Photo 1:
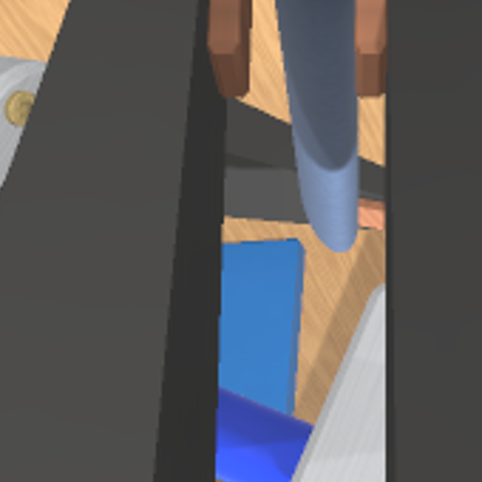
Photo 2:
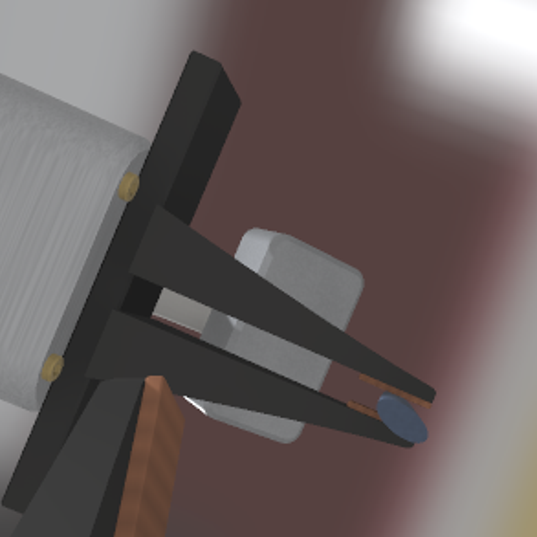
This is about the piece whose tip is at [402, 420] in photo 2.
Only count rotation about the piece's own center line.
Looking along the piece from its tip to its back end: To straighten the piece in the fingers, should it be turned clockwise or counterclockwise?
counterclockwise
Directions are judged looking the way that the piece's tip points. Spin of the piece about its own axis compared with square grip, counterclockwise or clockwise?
counterclockwise
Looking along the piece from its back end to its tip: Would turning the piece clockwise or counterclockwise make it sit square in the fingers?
clockwise
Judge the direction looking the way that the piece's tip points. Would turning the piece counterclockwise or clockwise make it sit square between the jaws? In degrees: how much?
clockwise, 15.3°
